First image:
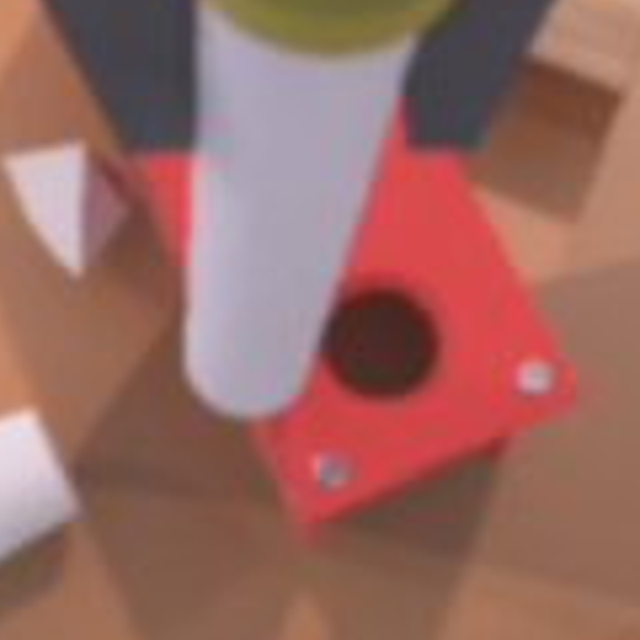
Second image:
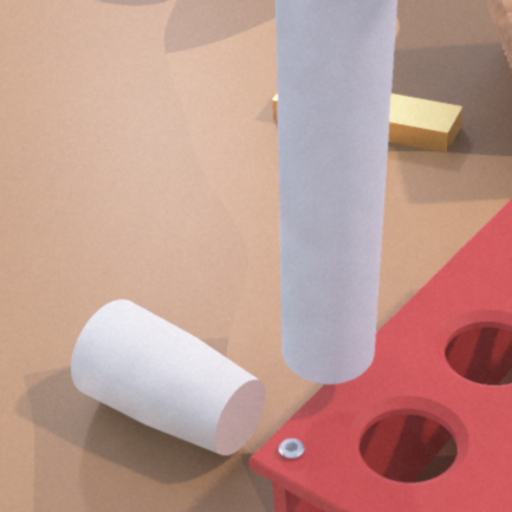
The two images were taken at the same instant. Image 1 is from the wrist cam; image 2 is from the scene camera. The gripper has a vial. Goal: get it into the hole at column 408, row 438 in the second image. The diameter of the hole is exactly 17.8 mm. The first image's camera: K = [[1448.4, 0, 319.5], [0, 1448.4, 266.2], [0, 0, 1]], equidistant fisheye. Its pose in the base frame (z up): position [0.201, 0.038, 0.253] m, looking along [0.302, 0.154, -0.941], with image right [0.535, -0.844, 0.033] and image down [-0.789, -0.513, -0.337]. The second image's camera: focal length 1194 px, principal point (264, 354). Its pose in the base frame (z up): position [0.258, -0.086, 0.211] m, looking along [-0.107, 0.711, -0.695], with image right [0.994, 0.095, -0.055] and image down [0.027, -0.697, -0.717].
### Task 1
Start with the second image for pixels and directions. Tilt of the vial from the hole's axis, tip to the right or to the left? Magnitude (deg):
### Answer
left, 2°
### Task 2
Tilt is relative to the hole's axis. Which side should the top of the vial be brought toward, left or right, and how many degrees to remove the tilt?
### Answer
Left, 2°
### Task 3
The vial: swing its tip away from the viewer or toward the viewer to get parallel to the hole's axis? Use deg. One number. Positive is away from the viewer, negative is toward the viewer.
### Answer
-3
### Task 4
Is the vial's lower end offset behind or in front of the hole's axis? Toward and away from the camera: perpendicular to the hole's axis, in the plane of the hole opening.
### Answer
behind
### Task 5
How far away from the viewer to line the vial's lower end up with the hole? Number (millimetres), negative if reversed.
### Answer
-13.8
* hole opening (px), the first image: (381, 339)
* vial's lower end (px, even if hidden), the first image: (247, 359)
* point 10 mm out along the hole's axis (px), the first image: (386, 318)
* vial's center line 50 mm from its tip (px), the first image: (270, 229)
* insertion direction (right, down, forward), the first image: [-0.03, 0.34, 0.94]
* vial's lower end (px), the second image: (328, 353)
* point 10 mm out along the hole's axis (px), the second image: (410, 400)
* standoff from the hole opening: 7.8 mm
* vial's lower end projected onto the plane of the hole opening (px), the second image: (328, 382)
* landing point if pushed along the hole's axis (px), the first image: (248, 374)
